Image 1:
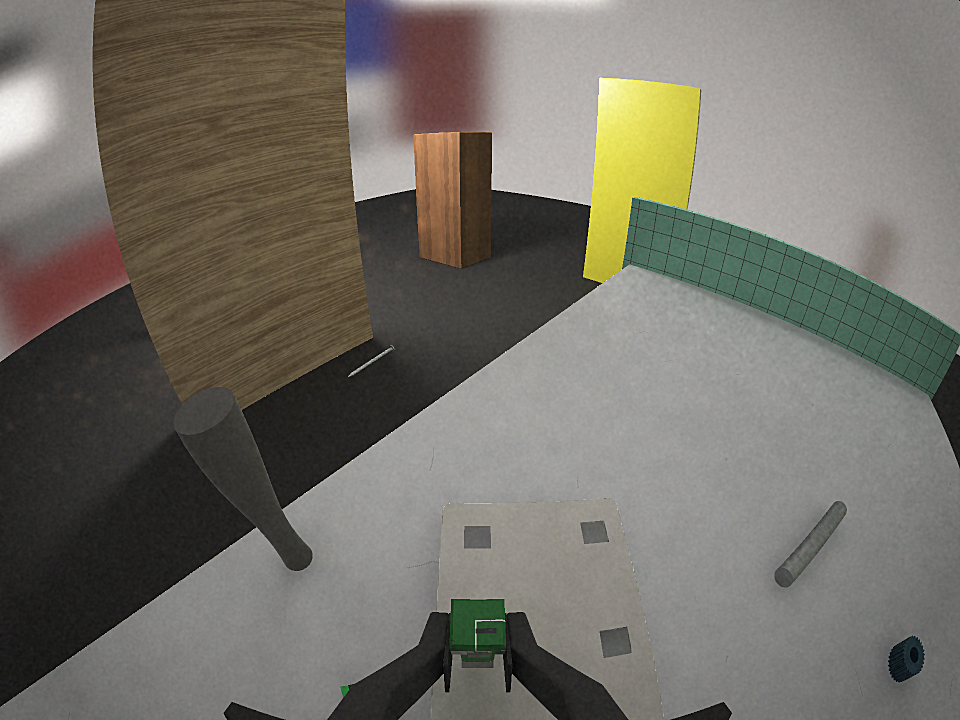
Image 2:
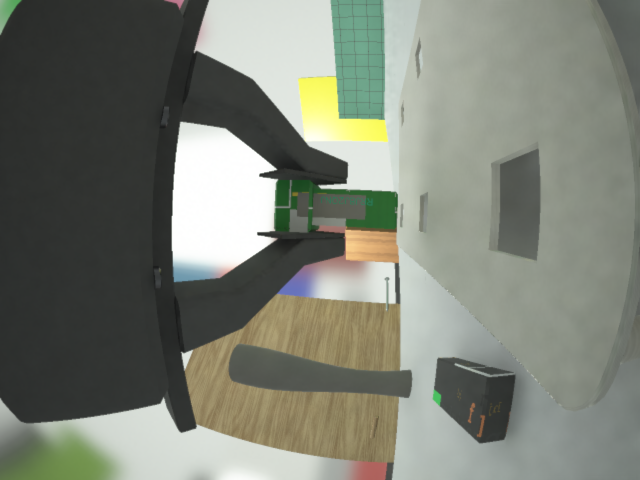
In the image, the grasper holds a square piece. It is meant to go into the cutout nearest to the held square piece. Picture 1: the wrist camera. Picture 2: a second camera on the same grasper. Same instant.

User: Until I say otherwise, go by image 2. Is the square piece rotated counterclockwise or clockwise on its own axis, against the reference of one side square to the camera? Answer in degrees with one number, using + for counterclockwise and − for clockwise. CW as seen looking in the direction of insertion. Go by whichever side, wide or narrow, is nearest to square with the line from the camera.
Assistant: 2
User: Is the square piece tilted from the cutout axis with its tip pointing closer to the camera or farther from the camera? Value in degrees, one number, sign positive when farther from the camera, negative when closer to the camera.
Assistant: 0
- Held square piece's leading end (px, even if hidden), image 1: (477, 648)
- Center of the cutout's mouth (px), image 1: (477, 653)
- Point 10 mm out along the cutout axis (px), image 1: (477, 649)
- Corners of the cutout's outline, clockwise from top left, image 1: (461, 639), (493, 639), (493, 667), (461, 667)
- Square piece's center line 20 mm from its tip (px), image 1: (477, 638)
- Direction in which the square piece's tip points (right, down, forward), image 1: [0.00, 0.81, 0.58]
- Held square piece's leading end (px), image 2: (395, 211)
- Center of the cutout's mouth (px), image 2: (423, 213)
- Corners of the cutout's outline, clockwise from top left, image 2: (420, 195), (428, 191), (426, 233), (418, 231)
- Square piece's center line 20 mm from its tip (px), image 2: (341, 208)
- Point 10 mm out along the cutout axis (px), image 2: (396, 211)
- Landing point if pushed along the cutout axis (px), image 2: (423, 212)
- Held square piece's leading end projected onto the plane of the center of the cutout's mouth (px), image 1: (477, 652)
